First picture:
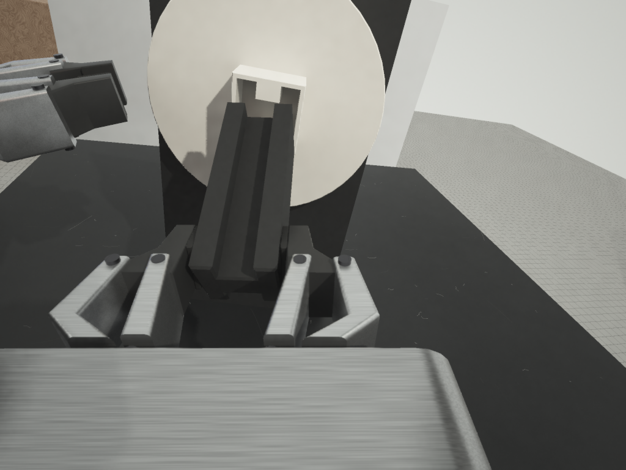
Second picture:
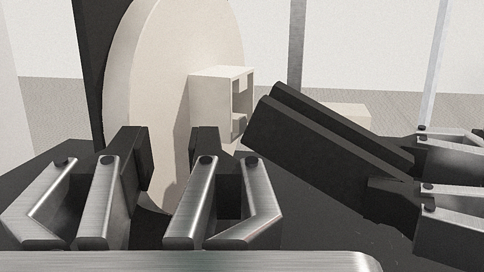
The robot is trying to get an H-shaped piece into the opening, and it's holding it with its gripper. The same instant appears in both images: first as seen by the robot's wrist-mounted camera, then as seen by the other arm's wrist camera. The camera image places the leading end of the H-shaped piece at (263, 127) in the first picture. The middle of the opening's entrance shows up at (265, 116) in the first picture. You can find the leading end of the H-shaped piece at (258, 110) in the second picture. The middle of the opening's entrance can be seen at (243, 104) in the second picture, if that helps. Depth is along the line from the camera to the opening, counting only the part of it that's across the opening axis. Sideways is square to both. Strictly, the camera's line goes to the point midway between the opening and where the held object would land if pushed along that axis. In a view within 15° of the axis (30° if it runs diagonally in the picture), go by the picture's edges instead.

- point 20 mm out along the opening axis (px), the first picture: (261, 127)
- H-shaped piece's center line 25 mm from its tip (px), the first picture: (258, 162)
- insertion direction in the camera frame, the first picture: [-0.01, -0.56, 0.83]
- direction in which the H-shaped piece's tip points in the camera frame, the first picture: [0.03, -0.86, 0.52]
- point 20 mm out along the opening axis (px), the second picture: (275, 107)
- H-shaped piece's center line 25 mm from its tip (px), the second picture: (295, 131)
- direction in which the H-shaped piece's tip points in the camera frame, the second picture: [-0.85, -0.51, 0.14]
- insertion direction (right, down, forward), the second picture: [-0.93, -0.13, 0.35]
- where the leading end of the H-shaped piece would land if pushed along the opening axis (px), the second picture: (243, 108)
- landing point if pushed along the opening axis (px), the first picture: (265, 121)
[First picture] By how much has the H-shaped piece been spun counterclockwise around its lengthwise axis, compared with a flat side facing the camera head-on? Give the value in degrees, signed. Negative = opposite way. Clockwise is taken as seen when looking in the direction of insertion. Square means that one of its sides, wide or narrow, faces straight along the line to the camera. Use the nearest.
13
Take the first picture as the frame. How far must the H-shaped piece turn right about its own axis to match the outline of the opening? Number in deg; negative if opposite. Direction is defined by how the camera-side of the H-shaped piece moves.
9
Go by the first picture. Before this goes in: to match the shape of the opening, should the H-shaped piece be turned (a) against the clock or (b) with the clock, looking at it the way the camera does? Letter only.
b
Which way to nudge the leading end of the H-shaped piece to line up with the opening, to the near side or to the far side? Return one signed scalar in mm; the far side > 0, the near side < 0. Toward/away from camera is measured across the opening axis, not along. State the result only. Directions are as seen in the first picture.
-2.9
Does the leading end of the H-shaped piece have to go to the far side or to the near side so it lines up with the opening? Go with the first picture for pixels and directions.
near side
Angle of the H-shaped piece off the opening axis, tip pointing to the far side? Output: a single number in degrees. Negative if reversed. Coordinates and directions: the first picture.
-24
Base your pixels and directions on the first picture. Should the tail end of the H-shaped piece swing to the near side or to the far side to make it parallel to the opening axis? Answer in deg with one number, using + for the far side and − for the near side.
-24
